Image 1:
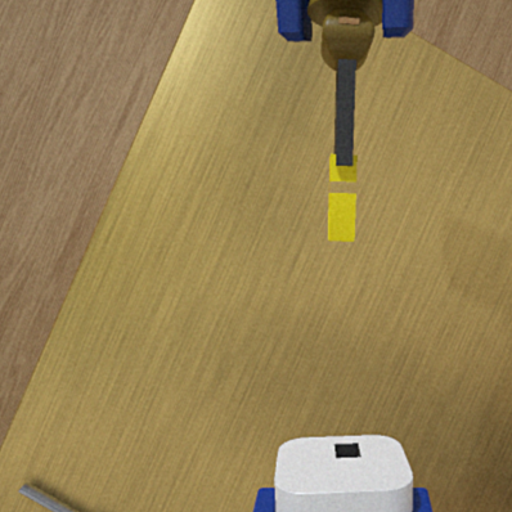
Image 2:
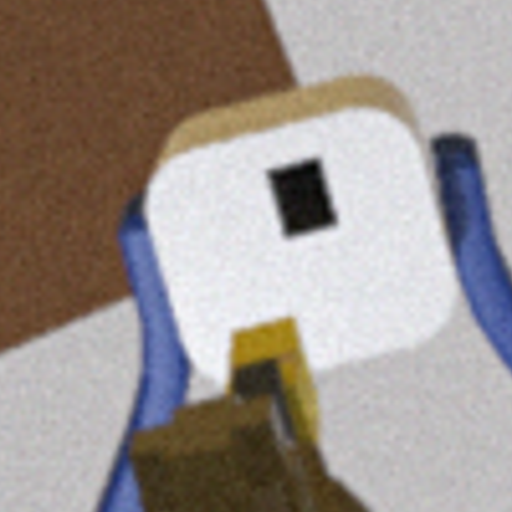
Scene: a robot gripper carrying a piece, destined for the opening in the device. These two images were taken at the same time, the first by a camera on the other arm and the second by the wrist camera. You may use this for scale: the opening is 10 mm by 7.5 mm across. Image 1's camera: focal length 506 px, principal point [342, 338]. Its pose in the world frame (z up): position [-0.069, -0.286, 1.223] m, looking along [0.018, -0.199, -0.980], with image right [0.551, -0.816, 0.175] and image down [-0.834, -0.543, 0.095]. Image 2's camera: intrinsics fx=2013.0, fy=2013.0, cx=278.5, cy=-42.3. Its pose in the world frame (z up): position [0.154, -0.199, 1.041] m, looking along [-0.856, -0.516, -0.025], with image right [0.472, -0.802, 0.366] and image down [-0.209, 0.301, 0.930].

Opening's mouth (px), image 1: [347, 450]
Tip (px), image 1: [340, 240]
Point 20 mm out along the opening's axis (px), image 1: [346, 391]
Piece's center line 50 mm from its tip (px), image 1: [346, 50]
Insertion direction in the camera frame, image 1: [0.01, 0.97, 0.24]
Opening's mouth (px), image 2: [302, 198]
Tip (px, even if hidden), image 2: [274, 362]
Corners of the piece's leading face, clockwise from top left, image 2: [232, 331], [293, 315], [315, 393], [255, 409]
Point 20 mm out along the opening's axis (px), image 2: [298, 236]
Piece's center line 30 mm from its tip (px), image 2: [273, 465]
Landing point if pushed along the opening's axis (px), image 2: [293, 204]
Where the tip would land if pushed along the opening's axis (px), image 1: [342, 451]
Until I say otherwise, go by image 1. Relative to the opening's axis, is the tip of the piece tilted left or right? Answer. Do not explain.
Left
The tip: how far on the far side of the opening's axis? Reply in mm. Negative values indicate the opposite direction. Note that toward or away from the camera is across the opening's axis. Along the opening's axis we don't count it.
-1
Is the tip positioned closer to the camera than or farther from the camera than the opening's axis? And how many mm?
Closer, 1 mm
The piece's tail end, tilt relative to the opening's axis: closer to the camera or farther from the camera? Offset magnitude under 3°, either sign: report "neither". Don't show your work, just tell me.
neither
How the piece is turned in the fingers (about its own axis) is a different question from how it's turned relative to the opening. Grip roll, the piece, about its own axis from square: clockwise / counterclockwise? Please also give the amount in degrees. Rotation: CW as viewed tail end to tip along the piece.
Counterclockwise, 16°
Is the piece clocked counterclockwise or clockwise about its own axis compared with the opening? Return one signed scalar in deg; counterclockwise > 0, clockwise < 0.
0
